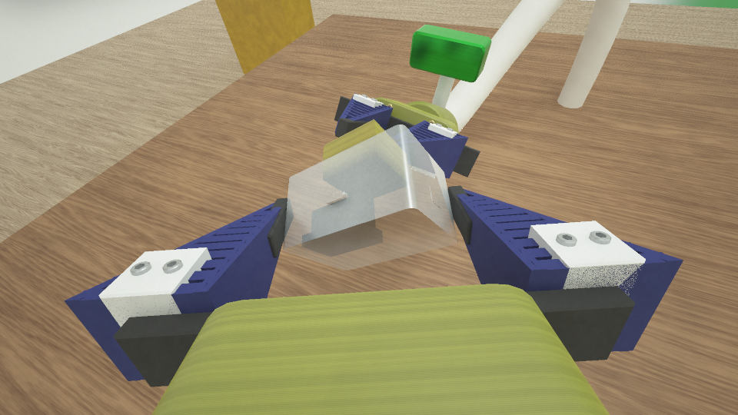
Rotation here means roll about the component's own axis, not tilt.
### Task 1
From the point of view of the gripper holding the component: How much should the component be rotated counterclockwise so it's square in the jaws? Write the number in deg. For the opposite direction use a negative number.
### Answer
-31

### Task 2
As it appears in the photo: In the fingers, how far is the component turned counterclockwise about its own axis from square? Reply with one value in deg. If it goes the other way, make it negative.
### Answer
31

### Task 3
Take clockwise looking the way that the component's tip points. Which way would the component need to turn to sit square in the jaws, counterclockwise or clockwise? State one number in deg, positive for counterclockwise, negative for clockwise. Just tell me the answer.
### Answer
-31

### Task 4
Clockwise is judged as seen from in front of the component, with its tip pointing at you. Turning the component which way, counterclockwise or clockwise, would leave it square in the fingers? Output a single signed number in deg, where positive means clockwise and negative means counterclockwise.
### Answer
-31
